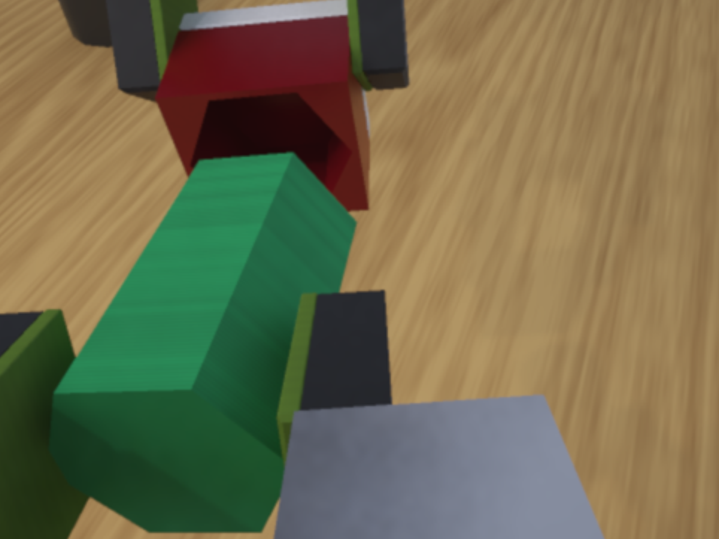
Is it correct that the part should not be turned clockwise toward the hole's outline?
No

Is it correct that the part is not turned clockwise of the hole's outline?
Yes

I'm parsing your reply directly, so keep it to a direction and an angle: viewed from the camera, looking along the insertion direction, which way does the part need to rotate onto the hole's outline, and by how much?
clockwise 3°

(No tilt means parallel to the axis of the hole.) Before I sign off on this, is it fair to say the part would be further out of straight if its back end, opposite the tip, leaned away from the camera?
No

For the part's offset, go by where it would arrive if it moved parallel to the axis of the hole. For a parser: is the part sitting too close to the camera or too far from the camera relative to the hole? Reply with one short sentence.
It is too close to the camera.

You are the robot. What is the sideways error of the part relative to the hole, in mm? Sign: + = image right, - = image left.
+1.2 mm

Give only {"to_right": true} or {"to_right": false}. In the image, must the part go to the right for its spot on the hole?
{"to_right": false}

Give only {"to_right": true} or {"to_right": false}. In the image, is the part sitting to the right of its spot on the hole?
{"to_right": true}

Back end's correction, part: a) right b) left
a
